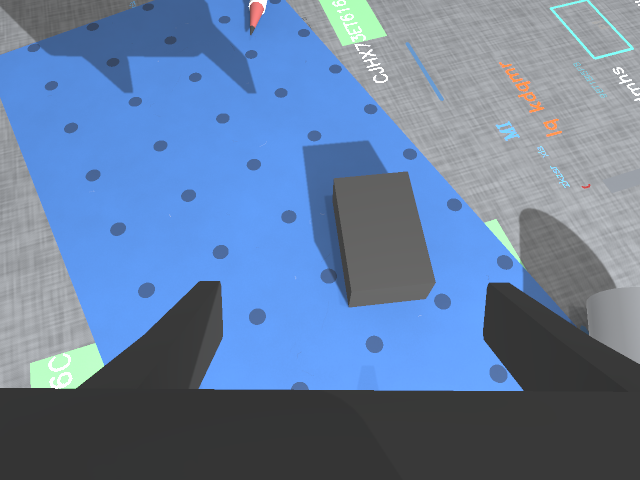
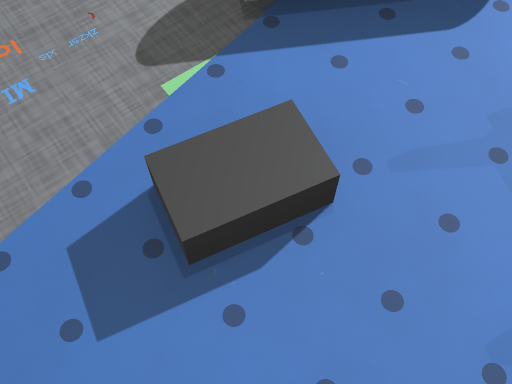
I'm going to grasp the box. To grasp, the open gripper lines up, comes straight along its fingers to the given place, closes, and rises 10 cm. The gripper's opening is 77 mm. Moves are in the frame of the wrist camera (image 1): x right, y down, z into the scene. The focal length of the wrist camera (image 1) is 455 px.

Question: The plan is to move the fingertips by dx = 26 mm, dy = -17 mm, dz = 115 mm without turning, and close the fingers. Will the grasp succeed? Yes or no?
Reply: No

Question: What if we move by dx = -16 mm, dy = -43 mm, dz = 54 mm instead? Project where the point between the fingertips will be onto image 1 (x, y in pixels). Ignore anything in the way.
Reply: (305, 184)

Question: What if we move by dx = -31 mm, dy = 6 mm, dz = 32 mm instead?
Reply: (262, 312)

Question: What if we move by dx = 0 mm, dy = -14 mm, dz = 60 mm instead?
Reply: (343, 255)

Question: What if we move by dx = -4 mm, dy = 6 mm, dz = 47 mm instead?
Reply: (335, 305)

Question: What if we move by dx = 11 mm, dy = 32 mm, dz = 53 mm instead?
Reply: (370, 367)

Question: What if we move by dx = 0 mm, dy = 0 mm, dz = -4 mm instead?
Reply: (354, 311)

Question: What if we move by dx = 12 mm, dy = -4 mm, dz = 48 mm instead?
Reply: (373, 280)

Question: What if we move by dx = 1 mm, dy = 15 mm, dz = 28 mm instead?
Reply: (349, 338)
